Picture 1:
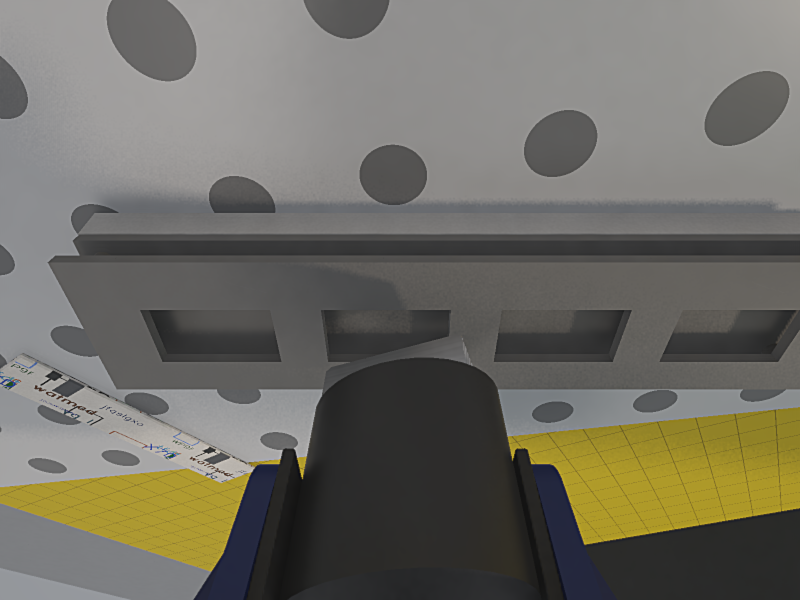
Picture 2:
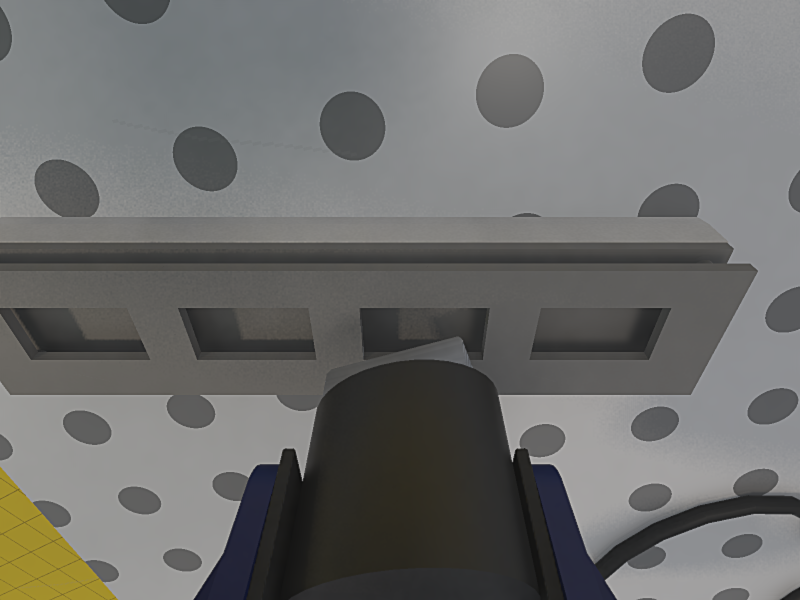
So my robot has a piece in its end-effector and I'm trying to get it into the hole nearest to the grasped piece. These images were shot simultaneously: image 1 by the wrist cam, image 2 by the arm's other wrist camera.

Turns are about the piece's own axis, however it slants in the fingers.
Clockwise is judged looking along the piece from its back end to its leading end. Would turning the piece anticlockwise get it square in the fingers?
No
